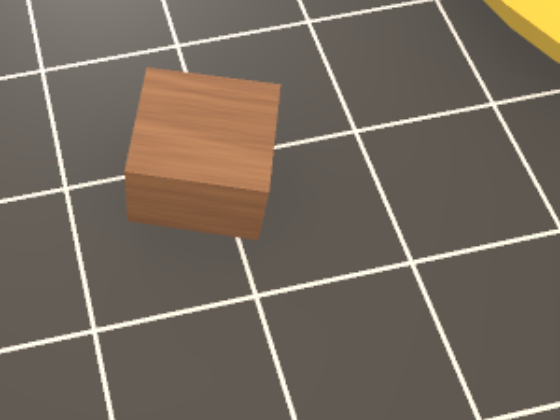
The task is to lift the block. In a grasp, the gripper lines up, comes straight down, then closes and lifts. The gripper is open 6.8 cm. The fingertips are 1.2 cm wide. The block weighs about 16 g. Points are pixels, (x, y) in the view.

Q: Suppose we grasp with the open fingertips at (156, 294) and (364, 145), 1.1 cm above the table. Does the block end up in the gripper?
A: No.
